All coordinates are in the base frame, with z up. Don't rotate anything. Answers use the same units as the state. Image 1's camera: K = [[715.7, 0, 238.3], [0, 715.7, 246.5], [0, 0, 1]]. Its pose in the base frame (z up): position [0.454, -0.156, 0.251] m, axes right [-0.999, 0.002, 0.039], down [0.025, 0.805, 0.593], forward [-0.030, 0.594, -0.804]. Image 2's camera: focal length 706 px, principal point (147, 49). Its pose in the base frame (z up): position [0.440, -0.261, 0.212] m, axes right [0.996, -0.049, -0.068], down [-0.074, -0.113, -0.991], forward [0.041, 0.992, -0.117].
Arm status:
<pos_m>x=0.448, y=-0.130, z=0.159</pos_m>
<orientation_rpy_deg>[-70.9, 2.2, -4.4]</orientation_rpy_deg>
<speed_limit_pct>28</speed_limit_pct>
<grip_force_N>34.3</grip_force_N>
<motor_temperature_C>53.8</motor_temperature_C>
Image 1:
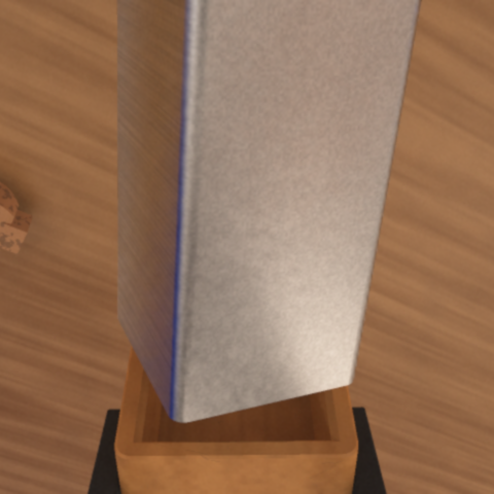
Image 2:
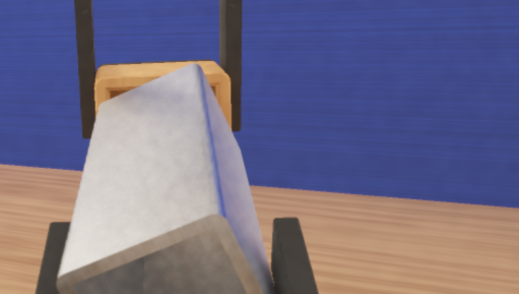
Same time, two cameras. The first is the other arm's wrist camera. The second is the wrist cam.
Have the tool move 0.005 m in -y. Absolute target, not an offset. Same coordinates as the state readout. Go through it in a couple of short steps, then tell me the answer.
Now at x=0.448, y=-0.130, z=0.159
Move by x=0.000, y=-0.005, z=0.000
x: 0.448 + 0.000 = 0.448
y: -0.130 - 0.005 = -0.135
z: 0.159 + 0.000 = 0.159
Answer: x=0.448, y=-0.135, z=0.159
